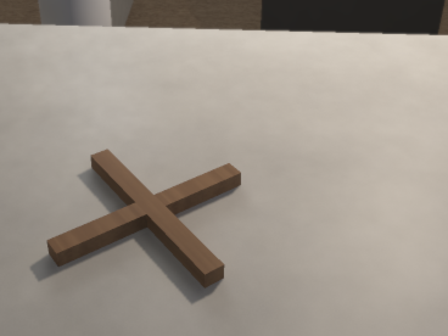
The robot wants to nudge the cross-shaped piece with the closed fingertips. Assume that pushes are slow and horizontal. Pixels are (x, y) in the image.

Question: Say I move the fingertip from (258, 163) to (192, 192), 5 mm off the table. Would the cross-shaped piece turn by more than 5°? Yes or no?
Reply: No
